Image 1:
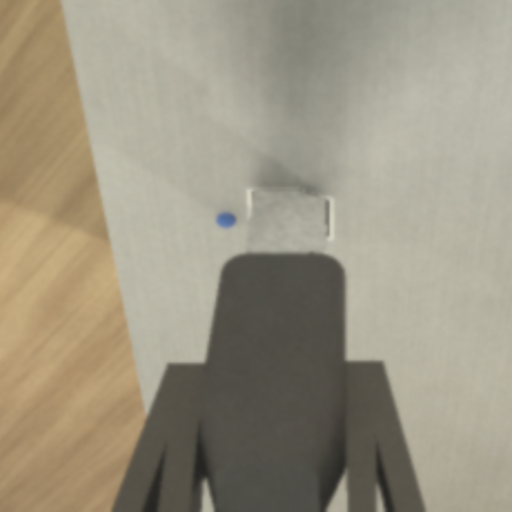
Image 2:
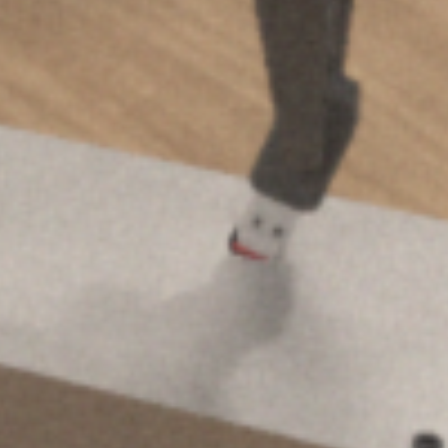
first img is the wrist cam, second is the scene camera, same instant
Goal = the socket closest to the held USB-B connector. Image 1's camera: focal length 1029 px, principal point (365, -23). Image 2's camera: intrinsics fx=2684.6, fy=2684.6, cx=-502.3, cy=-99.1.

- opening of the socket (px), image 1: (291, 218)
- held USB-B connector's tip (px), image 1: (291, 221)
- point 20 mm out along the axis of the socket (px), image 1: (282, 399)
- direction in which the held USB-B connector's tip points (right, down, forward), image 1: [-0.02, -0.39, 0.92]
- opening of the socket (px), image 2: (253, 245)
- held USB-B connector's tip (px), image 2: (259, 240)
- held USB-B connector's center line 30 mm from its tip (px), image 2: (326, 100)
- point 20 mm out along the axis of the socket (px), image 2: (264, 143)
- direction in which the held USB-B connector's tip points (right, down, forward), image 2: [-0.19, 0.81, 0.55]
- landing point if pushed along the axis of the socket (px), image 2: (259, 246)
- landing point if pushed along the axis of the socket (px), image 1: (291, 213)

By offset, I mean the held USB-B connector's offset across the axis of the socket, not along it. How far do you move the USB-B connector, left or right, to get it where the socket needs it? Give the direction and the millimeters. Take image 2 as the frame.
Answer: 1 mm left

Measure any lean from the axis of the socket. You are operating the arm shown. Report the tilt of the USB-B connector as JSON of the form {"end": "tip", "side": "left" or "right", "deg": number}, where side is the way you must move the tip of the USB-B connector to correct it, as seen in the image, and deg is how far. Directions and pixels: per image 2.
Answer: {"end": "tip", "side": "right", "deg": 15}

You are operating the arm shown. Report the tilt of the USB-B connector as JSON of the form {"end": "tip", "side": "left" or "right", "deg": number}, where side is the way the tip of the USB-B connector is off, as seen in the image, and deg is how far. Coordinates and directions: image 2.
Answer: {"end": "tip", "side": "left", "deg": 15}

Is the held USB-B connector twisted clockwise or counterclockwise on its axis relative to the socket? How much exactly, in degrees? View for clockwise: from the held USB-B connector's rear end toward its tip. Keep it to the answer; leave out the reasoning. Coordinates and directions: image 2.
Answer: counterclockwise, 1°

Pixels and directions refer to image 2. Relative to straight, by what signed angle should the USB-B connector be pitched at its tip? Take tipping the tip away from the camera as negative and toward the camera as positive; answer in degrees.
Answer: +2°

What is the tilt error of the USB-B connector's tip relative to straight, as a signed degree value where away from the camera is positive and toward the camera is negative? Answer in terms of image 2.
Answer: +2°
